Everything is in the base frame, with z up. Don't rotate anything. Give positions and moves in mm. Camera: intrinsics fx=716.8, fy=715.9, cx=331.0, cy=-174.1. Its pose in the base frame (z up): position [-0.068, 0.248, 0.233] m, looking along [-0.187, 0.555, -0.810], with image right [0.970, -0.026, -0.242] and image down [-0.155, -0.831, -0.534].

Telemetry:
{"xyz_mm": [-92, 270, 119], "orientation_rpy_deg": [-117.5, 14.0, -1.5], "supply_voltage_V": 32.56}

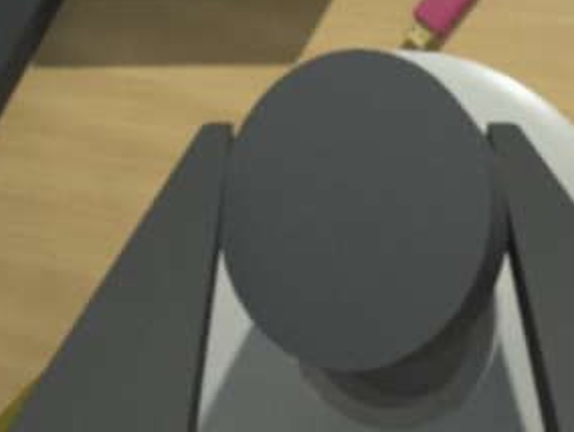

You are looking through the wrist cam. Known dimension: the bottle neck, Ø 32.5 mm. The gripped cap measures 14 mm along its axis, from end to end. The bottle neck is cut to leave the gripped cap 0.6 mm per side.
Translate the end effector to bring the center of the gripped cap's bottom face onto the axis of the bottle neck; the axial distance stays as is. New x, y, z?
[-94, 259, 119]
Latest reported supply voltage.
32.56 V
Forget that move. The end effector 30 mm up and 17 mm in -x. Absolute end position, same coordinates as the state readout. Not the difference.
[-109, 270, 149]
